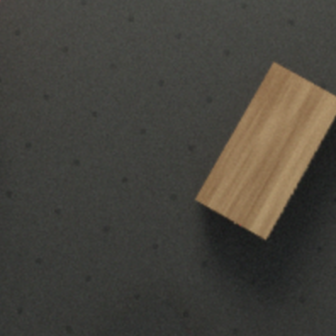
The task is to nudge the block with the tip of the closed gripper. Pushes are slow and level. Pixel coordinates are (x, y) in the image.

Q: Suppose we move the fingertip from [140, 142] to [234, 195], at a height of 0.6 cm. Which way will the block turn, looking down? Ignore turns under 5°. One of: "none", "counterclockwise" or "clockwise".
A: counterclockwise
